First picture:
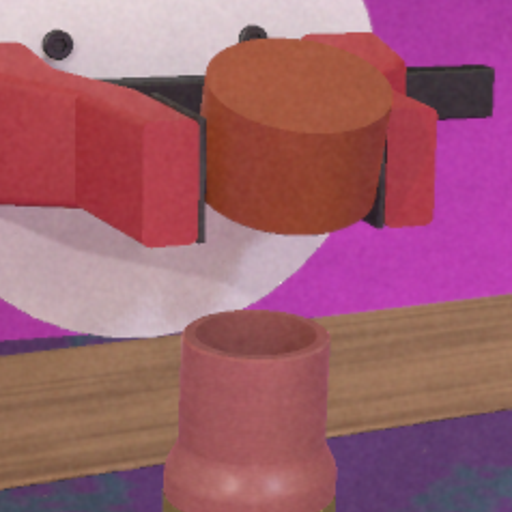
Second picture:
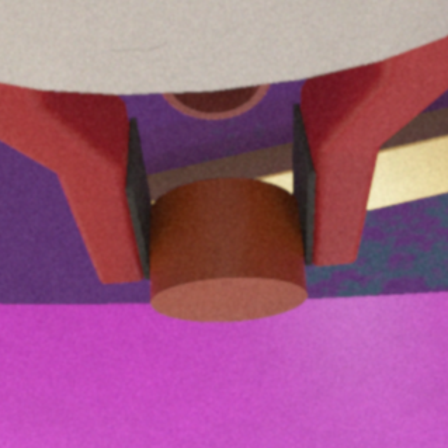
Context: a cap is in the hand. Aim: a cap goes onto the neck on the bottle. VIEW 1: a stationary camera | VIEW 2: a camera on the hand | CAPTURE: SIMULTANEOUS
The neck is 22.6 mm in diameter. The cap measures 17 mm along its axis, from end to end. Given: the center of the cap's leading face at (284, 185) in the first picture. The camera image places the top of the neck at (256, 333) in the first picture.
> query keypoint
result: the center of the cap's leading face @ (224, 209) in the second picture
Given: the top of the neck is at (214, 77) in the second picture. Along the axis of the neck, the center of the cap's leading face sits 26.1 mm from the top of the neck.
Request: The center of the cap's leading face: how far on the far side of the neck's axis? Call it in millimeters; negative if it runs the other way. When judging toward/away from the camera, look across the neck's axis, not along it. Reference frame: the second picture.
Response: 9.1
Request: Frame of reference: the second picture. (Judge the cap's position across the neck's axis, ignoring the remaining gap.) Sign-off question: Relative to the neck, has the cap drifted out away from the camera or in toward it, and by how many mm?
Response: Out away from the camera, 9.1 mm
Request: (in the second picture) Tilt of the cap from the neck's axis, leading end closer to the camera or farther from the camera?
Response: Closer
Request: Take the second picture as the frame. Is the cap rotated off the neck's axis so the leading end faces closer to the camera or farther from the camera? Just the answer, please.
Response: Closer
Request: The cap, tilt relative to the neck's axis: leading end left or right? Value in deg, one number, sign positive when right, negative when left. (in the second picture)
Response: 1
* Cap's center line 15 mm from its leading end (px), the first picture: (298, 96)
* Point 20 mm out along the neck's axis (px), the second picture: (220, 148)
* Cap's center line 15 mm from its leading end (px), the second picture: (228, 290)
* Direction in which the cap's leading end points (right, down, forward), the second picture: [-0.04, -0.89, 0.44]
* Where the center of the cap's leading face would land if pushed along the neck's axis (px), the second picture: (216, 112)
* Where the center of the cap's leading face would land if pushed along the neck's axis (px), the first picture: (277, 354)
